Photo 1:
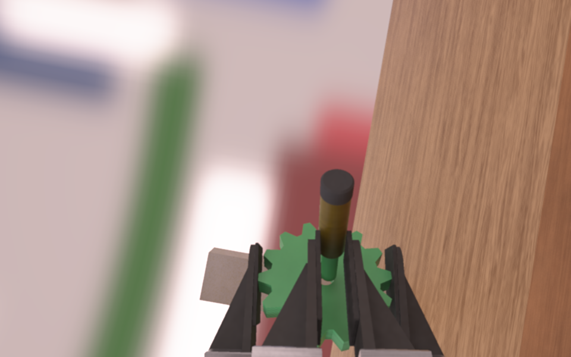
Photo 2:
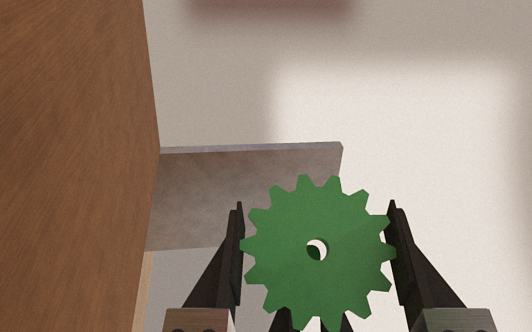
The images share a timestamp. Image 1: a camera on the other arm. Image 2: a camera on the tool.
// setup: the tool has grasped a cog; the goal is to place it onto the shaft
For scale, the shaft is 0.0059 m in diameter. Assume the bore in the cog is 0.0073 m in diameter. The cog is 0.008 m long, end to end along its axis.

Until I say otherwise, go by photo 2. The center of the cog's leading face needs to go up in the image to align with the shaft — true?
No
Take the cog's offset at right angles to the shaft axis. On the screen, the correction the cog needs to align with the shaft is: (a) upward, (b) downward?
(b) downward
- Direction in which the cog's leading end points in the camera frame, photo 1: [0.01, -0.68, -0.74]
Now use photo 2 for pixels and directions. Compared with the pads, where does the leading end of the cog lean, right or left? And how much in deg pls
Left, 2°
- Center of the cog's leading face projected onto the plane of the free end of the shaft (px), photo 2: (314, 251)
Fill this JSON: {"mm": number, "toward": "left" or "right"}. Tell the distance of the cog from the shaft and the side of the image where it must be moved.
{"mm": 1, "toward": "left"}
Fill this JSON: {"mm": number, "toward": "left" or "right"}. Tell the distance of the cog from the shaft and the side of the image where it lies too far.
{"mm": 1, "toward": "right"}
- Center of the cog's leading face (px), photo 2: (315, 250)
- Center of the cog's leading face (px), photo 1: (325, 276)
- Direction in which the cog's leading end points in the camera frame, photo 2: [0.02, 0.28, 0.96]
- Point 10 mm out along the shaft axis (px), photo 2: (313, 251)
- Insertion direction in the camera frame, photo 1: [-0.03, -0.68, -0.74]
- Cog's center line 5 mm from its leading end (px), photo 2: (316, 249)
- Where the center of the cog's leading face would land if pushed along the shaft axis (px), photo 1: (325, 272)
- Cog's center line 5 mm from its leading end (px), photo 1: (324, 282)
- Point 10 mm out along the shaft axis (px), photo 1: (327, 287)
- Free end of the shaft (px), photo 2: (311, 253)
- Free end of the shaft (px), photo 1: (328, 274)
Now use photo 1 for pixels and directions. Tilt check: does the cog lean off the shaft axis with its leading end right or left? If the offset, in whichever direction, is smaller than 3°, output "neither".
neither
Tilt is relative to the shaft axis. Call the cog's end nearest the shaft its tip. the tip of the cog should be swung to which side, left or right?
left
